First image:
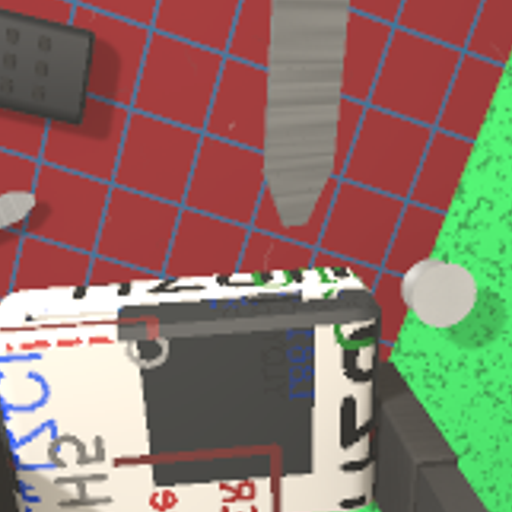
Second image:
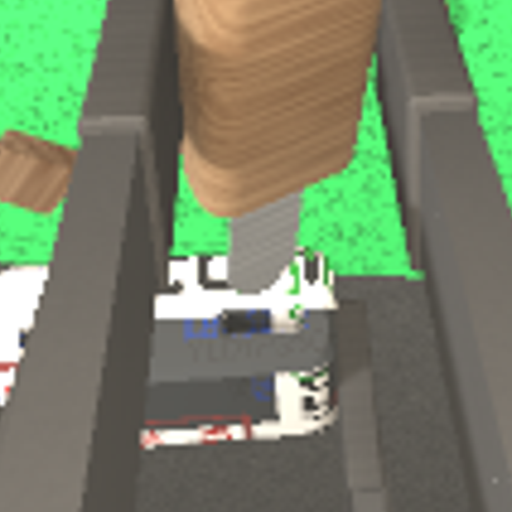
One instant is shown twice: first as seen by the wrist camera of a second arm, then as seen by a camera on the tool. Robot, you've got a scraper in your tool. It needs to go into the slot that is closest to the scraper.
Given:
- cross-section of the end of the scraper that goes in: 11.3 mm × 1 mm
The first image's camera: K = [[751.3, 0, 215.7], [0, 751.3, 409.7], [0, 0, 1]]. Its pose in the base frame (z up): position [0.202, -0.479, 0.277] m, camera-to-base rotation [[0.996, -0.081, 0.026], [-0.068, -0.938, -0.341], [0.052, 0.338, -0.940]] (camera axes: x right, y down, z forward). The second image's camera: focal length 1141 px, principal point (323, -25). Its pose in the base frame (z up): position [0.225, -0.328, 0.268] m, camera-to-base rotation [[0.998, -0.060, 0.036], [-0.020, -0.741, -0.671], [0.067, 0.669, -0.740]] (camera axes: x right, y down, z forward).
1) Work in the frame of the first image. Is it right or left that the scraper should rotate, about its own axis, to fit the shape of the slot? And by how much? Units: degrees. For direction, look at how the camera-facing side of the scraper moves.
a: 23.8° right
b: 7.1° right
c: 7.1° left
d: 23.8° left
d

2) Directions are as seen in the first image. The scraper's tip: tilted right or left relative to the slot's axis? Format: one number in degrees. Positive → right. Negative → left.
-4.6

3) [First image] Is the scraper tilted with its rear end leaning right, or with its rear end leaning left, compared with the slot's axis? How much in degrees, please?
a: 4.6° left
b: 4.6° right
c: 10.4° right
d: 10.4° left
b

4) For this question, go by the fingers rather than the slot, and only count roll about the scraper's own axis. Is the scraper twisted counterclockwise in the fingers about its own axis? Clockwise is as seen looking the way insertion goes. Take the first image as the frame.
Yes

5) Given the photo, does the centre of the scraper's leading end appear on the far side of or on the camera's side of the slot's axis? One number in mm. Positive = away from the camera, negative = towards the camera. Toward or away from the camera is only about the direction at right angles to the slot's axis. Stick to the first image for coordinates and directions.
0.3

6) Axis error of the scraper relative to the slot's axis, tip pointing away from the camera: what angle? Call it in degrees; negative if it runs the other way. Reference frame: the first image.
-0.6

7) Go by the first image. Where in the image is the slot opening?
(295, 295)

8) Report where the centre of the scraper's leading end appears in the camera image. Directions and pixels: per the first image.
(294, 225)

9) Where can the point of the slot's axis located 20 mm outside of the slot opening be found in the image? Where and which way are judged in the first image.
(294, 162)

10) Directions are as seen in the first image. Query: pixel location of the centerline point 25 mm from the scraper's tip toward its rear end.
(308, 37)

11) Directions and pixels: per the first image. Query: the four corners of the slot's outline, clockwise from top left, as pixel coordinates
(251, 295), (336, 288), (340, 295), (253, 302)

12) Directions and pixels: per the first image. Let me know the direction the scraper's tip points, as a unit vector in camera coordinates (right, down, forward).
[-0.02, 0.87, 0.49]

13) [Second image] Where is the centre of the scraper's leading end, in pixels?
(259, 292)

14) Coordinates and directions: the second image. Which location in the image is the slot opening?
(263, 319)

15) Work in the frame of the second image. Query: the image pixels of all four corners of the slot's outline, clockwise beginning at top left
(223, 313), (302, 307), (303, 325), (224, 331)

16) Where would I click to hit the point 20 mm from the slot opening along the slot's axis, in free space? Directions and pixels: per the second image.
(257, 271)

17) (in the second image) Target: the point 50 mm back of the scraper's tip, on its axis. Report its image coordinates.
(271, 137)

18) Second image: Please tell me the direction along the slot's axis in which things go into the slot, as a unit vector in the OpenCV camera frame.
[0.01, 0.62, 0.78]

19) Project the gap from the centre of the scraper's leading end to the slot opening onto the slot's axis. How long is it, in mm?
10.9 mm

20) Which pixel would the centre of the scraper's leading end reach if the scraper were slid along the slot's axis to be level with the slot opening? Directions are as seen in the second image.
(263, 317)

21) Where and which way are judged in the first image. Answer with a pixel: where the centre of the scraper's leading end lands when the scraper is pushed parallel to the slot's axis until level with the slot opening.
(295, 294)
